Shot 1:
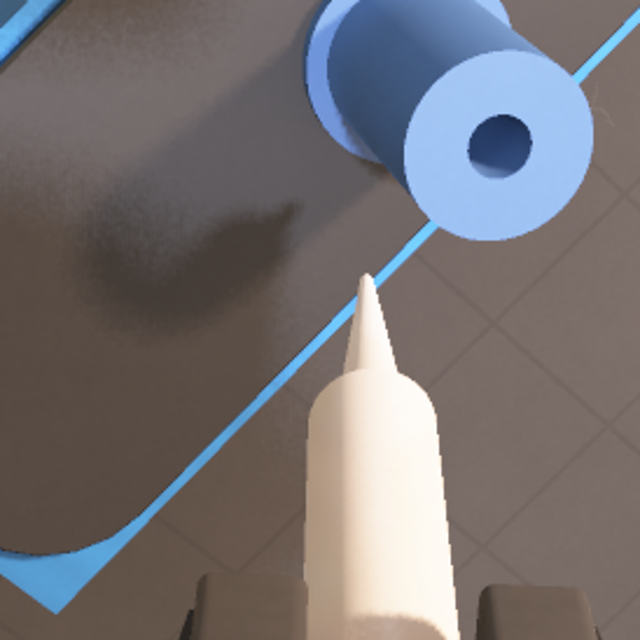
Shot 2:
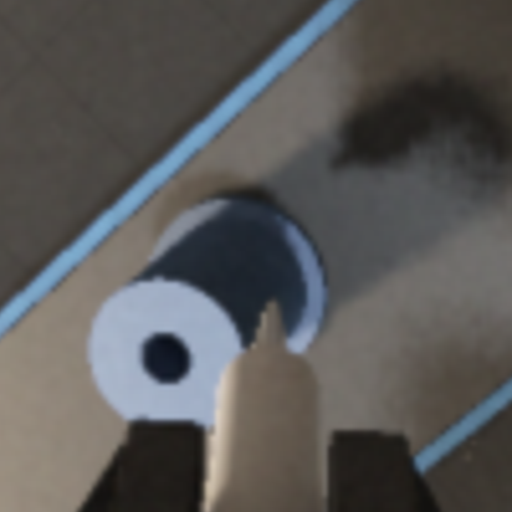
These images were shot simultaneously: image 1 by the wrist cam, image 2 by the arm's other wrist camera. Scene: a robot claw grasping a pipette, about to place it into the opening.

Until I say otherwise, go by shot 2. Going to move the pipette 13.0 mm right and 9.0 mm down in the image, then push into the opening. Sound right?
No. That move goes the wrong way. Swing the pipette's tail end 14.8 degrees left, pivoting on its tip. Shift the pipette 13.0 mm left and 9.0 mm down in the image. Then guide it straight in.
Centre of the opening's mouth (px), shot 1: [500, 146]
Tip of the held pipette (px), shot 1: [366, 280]
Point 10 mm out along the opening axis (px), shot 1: [541, 186]
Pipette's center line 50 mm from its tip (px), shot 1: [379, 625]
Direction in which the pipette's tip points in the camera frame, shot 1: [-0.03, -0.29, 0.96]
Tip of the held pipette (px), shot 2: [272, 305]
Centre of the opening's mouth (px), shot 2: [165, 358]
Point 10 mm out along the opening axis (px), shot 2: [134, 389]
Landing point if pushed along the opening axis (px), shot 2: [287, 289]
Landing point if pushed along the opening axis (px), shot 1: [348, 255]
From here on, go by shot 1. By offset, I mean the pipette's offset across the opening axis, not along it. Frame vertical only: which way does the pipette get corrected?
Toward the top
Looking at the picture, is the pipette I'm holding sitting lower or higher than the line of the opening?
lower
